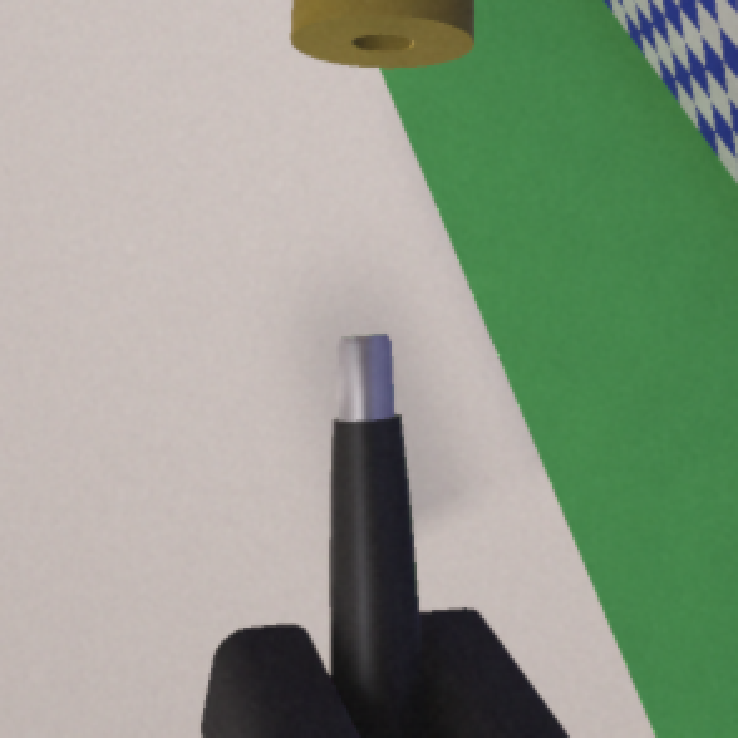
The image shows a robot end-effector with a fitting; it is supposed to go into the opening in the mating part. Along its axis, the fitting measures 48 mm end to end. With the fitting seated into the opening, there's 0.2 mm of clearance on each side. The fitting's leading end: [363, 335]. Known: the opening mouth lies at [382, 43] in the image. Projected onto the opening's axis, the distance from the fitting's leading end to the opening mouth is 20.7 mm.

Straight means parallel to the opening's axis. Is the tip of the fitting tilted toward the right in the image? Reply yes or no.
no
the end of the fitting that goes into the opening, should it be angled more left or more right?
right
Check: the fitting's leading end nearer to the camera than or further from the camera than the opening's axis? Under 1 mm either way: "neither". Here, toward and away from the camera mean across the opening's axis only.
Further
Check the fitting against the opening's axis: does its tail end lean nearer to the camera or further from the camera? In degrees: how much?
5° further
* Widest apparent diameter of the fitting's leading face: 47 px
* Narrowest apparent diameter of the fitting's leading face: 2 px
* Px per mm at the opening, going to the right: 13.4
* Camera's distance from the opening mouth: 8.6 cm
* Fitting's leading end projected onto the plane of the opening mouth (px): [371, 59]
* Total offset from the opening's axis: 4.5 mm
